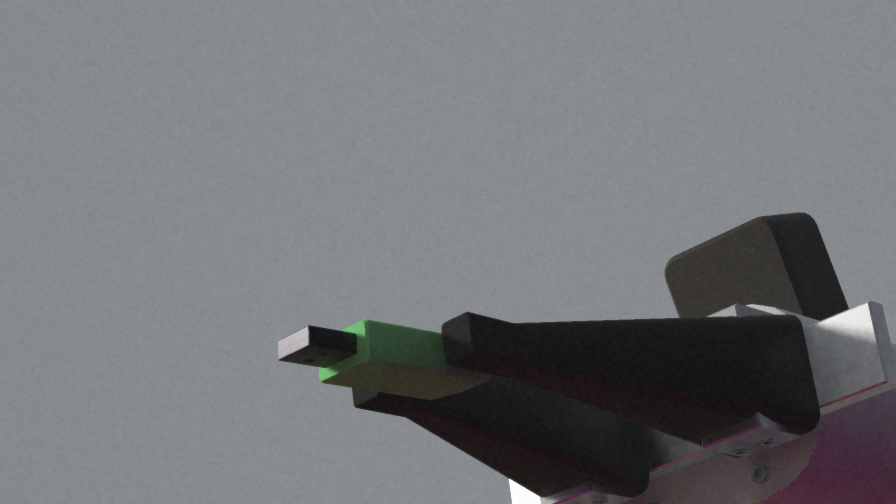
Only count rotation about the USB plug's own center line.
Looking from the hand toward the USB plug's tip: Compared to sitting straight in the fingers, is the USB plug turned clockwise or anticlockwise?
anticlockwise
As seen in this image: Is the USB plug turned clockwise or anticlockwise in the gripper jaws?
clockwise
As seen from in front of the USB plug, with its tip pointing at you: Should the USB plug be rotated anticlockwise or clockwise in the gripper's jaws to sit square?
anticlockwise
